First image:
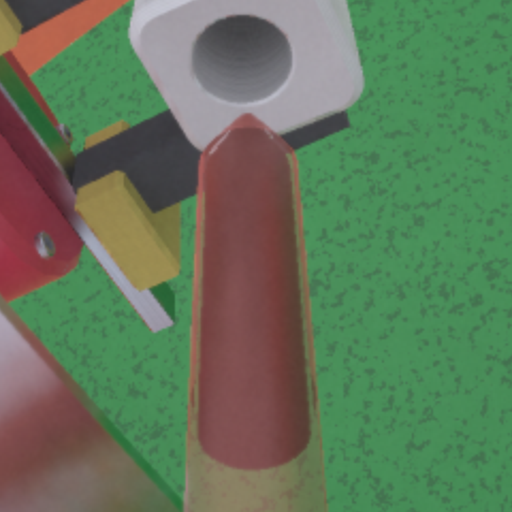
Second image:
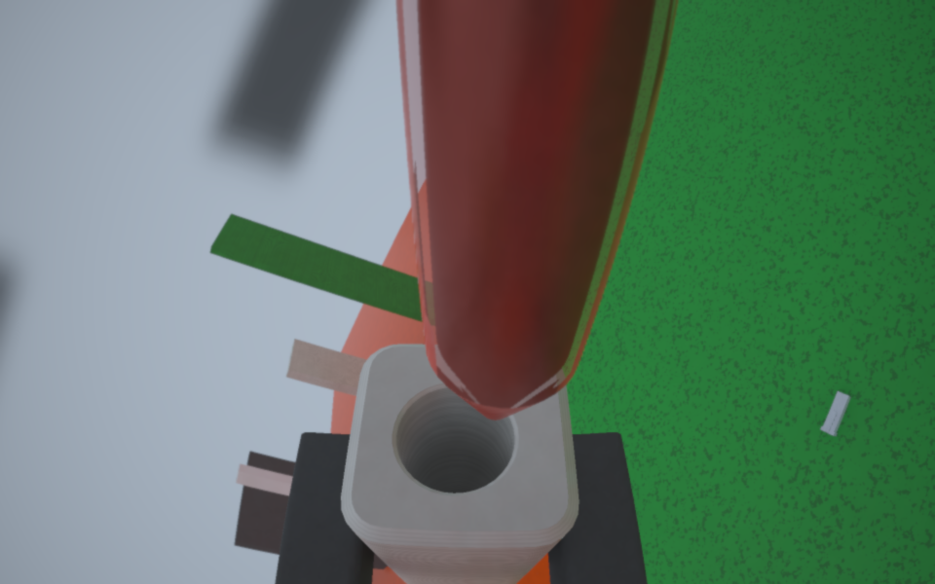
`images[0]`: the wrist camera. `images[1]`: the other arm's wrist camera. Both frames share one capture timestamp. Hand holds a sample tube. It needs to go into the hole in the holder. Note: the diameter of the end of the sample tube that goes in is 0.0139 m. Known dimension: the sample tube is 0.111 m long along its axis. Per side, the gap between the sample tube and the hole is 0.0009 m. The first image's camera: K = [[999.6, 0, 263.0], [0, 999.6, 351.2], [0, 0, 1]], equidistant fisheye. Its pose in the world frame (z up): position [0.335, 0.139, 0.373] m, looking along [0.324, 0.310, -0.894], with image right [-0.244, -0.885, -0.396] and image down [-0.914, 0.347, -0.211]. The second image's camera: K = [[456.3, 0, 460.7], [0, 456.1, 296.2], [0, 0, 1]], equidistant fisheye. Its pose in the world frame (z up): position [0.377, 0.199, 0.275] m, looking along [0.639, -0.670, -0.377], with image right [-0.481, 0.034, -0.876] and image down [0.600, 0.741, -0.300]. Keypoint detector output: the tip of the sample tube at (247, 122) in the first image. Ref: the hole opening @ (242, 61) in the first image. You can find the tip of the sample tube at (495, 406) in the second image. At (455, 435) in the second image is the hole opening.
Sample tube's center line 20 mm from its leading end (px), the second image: (510, 278)

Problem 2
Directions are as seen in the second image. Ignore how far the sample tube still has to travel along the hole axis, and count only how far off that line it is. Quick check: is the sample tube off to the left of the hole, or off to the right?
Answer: It's off to the right.

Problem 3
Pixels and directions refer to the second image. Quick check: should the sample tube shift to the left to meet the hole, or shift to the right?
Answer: It should shift to the left.
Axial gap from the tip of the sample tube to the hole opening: 0.0109 m
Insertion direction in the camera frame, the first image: [-0.02, -0.70, 0.71]
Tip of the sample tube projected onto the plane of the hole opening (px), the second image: (490, 445)
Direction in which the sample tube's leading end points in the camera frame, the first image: [-0.02, -0.70, 0.71]

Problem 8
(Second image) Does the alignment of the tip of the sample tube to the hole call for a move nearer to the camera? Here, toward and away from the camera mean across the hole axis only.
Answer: No

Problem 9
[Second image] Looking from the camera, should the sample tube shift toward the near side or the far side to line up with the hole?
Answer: Far side
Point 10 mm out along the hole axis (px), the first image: (242, 92)
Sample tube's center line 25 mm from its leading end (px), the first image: (249, 222)
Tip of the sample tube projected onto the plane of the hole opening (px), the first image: (246, 87)

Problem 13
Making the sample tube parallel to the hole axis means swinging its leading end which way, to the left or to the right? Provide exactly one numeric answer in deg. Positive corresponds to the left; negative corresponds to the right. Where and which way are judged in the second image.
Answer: 0
